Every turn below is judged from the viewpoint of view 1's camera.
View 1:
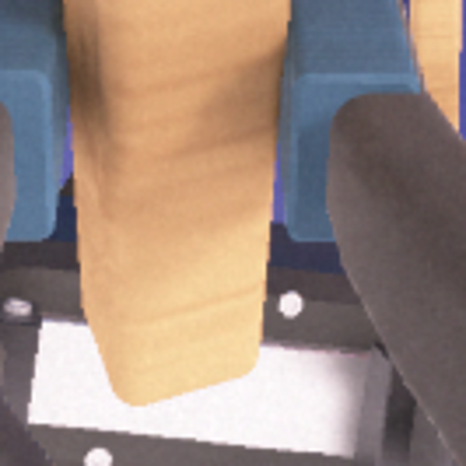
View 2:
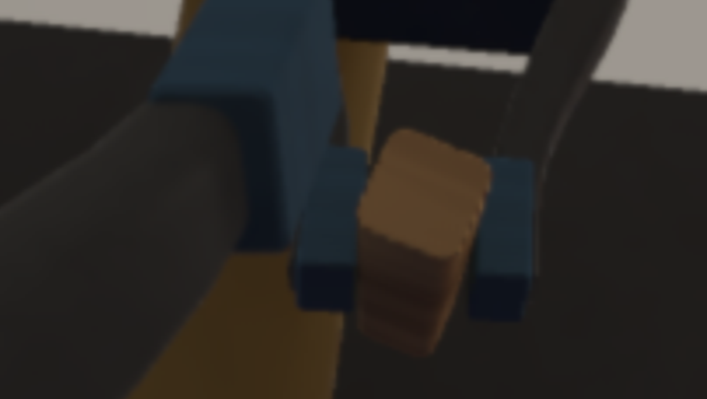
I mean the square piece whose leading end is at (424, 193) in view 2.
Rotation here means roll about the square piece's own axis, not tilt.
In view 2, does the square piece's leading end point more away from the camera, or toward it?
toward

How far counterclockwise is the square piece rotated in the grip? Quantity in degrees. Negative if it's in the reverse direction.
19
